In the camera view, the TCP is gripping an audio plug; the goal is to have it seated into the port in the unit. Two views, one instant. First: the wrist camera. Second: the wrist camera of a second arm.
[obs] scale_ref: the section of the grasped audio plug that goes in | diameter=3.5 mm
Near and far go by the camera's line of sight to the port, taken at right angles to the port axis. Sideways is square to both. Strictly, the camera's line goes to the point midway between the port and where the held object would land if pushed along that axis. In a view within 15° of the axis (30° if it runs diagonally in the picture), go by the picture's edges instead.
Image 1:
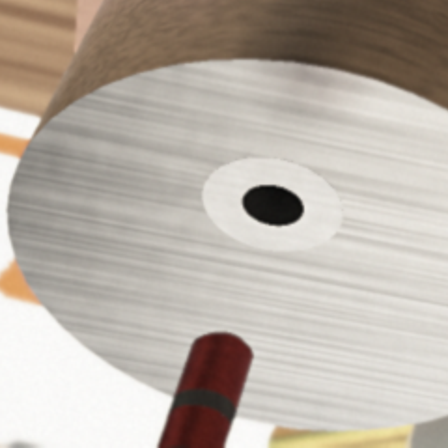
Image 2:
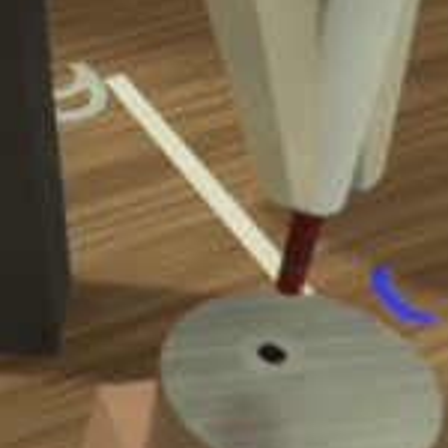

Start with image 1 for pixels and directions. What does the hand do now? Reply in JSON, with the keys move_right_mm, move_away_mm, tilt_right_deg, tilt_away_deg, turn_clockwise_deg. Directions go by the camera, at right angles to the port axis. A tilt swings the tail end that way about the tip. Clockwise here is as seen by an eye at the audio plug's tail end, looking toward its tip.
{"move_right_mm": 0.1, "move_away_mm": 0.0, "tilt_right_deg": 0, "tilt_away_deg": 0, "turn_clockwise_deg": 0}
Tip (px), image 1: (224, 344)
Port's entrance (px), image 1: (273, 205)
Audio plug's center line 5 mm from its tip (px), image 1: (199, 421)
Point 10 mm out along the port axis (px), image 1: (229, 337)
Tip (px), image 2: (288, 290)
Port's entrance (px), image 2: (271, 354)
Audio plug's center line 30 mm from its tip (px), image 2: (346, 71)
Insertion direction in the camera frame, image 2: [-0.17, 0.71, 0.68]
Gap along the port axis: 10.5 mm
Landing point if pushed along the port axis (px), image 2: (271, 354)
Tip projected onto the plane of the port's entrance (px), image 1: (271, 205)
